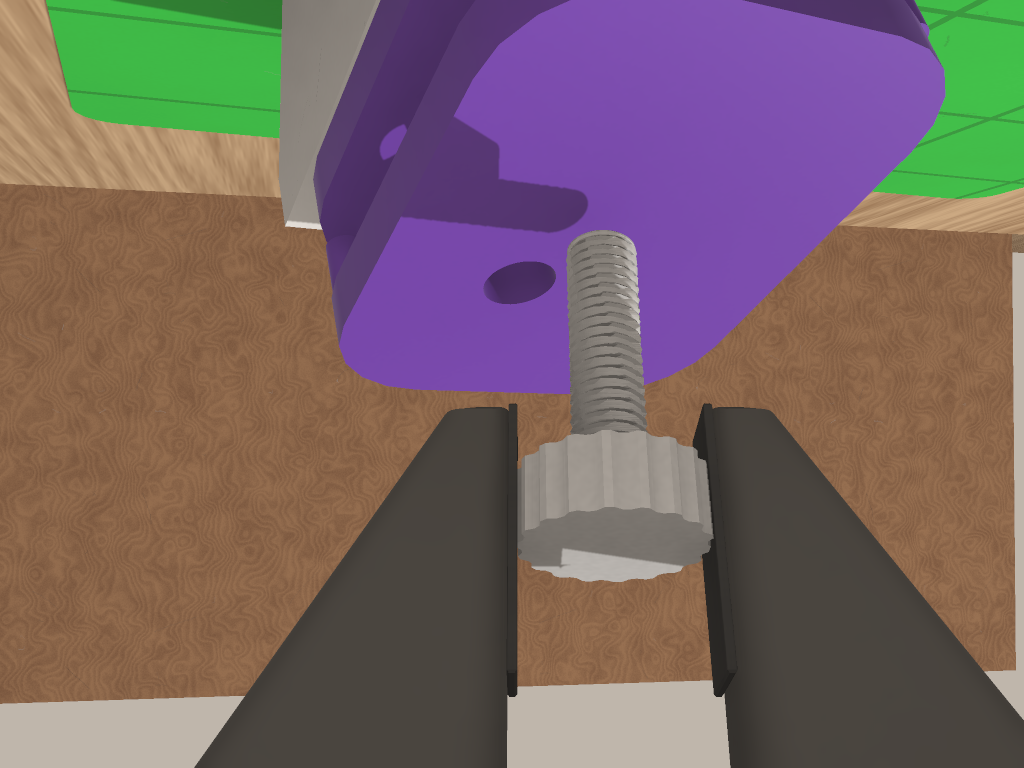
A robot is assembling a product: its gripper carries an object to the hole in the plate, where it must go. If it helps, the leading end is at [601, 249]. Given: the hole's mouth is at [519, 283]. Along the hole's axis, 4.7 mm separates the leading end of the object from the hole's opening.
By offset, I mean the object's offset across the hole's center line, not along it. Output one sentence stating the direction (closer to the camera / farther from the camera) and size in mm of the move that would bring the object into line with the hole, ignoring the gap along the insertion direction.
Move it 9.6 mm farther from the camera.
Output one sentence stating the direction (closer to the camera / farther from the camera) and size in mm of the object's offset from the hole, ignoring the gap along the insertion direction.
The object is 9.6 mm closer to the camera.
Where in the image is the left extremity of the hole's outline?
[484, 293]
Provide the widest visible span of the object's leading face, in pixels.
68 px
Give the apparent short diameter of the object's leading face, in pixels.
41 px
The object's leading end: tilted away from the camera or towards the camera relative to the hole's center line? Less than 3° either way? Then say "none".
away
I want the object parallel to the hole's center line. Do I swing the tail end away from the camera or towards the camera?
away
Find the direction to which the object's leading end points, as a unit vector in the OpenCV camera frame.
[0.00, -0.86, 0.50]
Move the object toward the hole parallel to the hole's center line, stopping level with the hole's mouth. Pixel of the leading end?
[591, 216]
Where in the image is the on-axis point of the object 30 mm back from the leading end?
[611, 492]
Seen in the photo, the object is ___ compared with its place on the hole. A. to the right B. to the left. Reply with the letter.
A
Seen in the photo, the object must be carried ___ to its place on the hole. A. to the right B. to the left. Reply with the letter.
B
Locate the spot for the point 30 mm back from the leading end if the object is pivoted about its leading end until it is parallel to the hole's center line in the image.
[672, 490]
